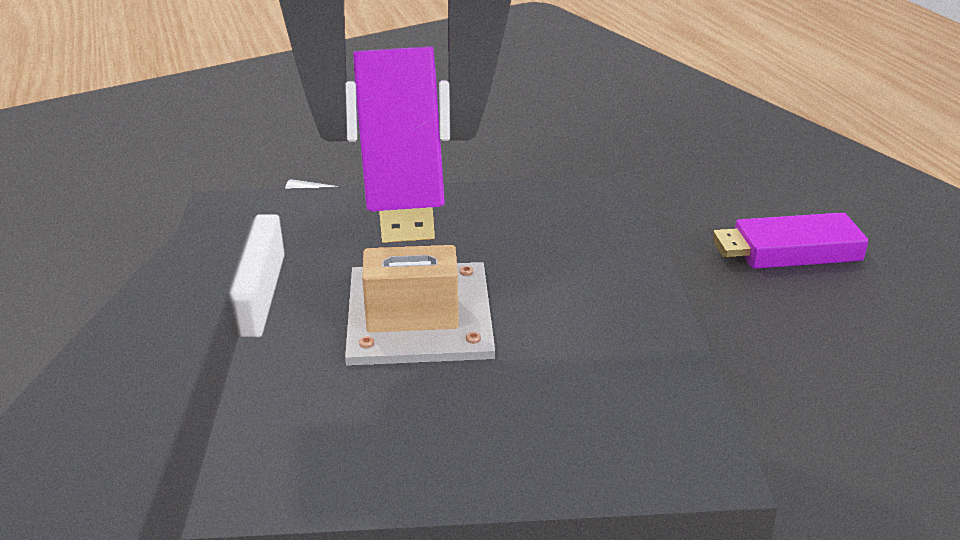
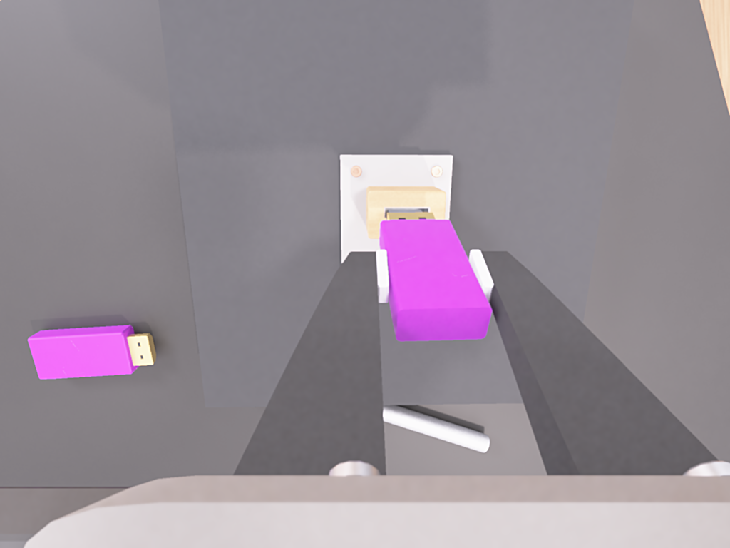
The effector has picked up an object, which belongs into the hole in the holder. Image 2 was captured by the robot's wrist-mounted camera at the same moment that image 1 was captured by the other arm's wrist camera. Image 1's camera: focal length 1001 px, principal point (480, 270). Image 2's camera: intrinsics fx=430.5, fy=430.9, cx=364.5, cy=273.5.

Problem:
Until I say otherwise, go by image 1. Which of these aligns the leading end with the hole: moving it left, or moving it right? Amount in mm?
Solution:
0.0 mm

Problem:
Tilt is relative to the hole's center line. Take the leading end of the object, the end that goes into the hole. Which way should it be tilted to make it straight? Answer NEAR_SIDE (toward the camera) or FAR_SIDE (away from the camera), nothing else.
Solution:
FAR_SIDE

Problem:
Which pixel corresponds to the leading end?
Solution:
(408, 239)

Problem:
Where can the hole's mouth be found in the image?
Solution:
(409, 260)

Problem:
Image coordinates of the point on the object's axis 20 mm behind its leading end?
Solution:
(402, 165)

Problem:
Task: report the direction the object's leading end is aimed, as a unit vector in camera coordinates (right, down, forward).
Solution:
[0.06, 0.97, 0.25]

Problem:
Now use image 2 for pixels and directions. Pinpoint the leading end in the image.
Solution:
(409, 218)

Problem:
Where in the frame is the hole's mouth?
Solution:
(406, 215)

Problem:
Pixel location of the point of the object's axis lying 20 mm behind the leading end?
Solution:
(420, 252)

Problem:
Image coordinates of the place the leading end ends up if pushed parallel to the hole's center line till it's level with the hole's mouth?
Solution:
(406, 215)

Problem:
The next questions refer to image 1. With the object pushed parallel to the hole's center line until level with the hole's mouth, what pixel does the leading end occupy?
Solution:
(409, 260)
